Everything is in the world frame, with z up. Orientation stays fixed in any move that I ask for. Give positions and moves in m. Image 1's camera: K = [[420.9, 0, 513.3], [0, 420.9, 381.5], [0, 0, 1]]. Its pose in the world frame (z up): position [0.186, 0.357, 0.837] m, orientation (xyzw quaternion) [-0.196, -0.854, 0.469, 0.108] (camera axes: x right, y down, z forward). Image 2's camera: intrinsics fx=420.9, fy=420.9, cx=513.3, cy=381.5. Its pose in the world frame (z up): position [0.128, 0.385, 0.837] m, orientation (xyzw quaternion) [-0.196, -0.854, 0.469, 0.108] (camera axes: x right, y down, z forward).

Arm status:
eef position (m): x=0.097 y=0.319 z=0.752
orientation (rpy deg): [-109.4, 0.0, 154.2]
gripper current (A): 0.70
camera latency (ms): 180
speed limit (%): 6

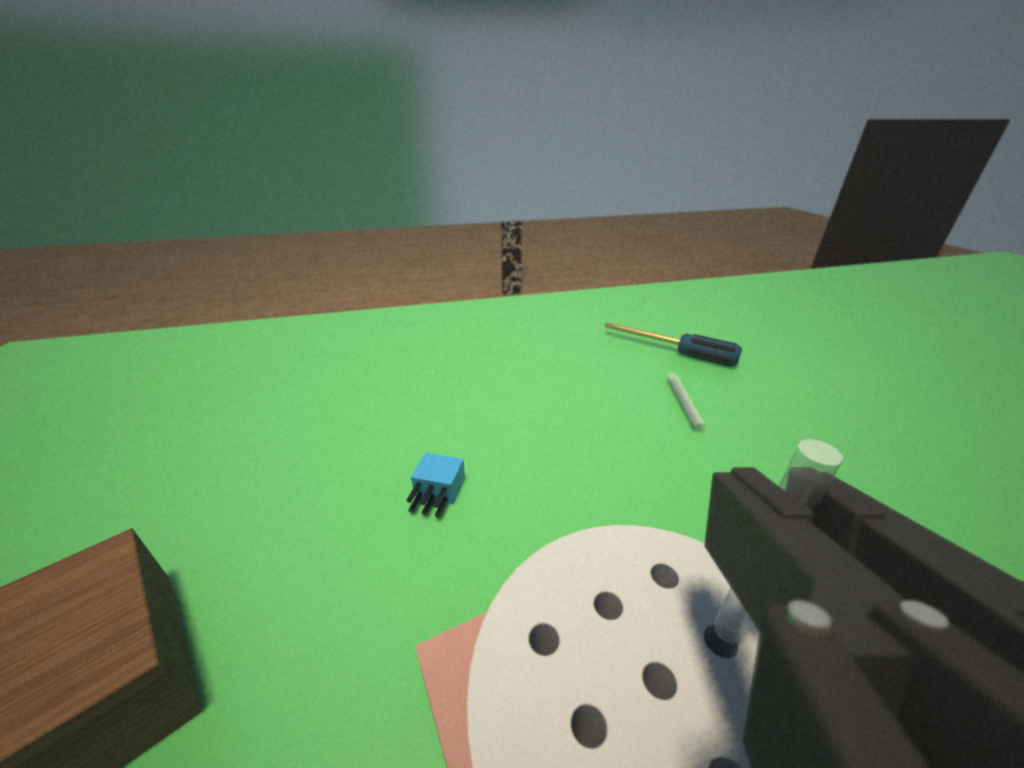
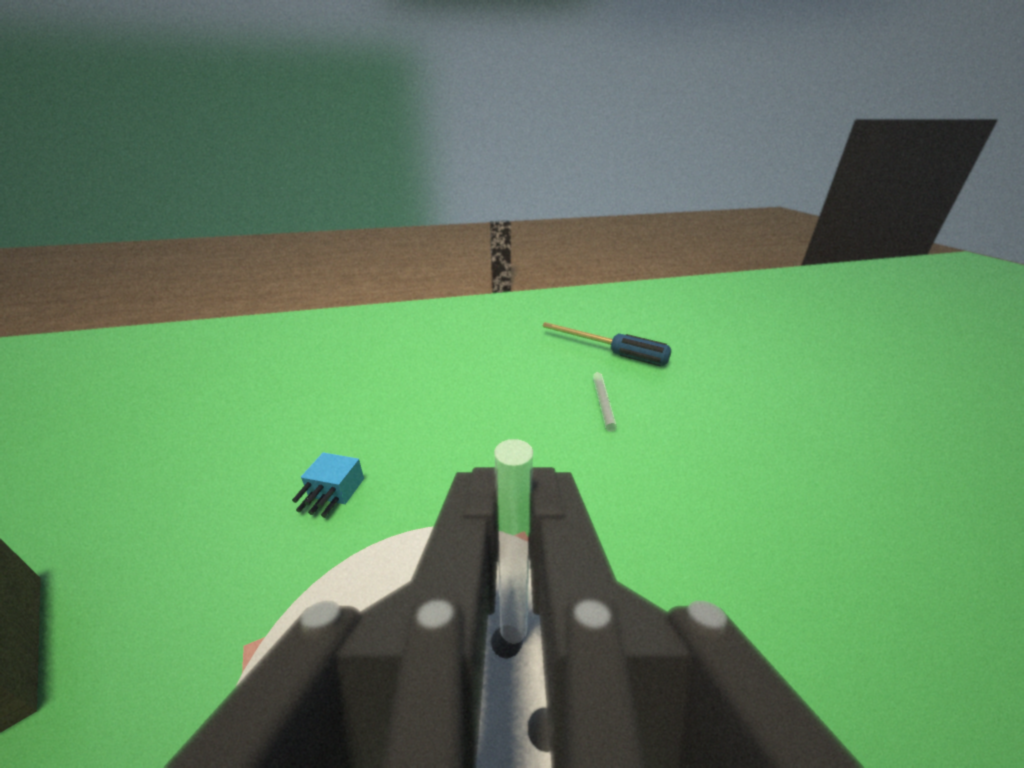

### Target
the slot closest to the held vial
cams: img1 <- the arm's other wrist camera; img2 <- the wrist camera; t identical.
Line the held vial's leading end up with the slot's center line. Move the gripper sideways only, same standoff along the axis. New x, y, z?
x=0.100 y=0.320 z=0.752
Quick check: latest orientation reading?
[-109.4, 0.0, 154.2]
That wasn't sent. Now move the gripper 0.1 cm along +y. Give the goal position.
x=0.097 y=0.320 z=0.752
